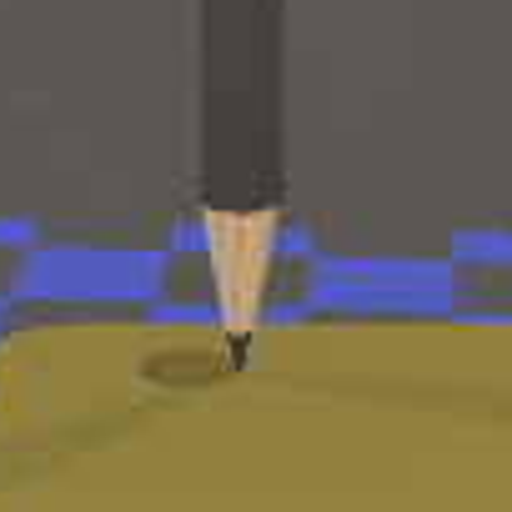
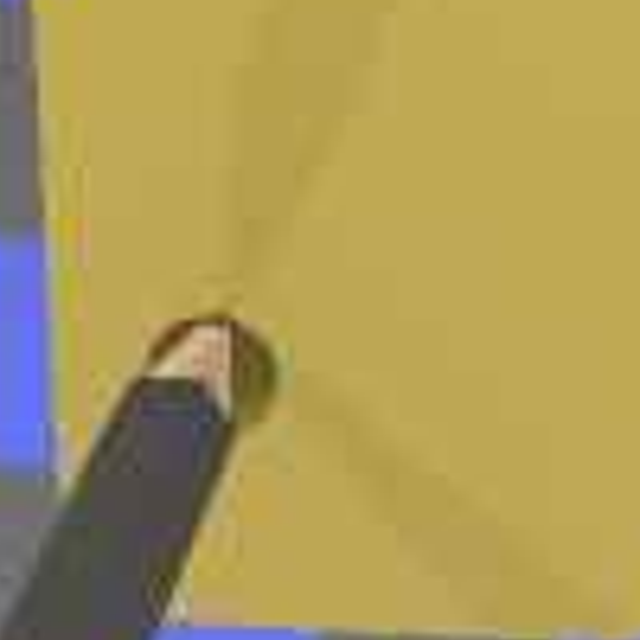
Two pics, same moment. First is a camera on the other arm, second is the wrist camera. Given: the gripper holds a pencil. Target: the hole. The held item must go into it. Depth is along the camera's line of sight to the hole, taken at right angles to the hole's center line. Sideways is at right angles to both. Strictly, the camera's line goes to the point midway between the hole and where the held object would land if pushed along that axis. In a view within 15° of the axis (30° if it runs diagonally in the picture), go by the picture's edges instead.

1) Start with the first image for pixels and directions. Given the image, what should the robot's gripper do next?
Move the pencil 4.1 mm left and 0.6 mm to the far side. Then slide it straight in.
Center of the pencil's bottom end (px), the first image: [239, 370]
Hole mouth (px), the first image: [187, 368]
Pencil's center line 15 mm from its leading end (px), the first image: [240, 194]
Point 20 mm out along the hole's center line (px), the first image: [190, 131]
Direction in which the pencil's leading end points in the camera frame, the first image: [0.05, 0.92, 0.40]
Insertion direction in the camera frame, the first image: [0.03, 0.92, 0.39]
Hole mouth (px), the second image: [212, 376]
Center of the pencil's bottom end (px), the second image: [223, 315]
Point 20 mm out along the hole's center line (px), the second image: [133, 540]
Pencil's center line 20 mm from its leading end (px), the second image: [148, 478]
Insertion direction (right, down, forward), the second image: [0.02, -0.36, 0.93]
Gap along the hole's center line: 0.2 mm
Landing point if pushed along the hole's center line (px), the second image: [223, 314]
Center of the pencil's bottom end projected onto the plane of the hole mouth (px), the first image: [239, 371]
